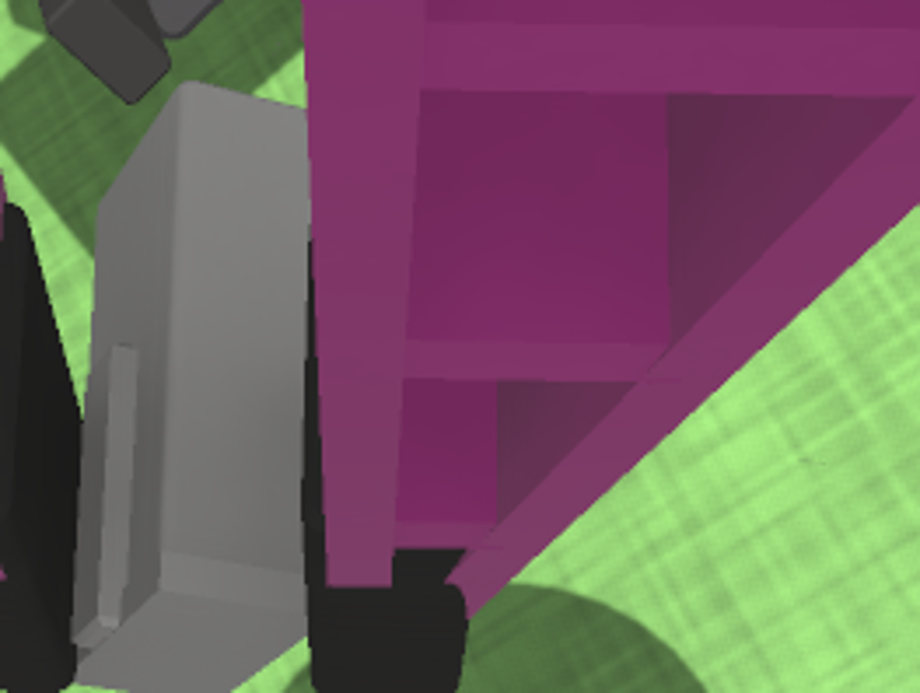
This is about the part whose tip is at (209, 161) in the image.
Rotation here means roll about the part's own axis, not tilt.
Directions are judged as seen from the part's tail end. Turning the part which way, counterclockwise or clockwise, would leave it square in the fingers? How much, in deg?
23.9 deg counterclockwise
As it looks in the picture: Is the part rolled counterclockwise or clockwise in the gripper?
Clockwise
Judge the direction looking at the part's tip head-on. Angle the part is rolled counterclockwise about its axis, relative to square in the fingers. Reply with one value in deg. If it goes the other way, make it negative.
23.9
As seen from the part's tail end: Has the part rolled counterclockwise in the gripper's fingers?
No
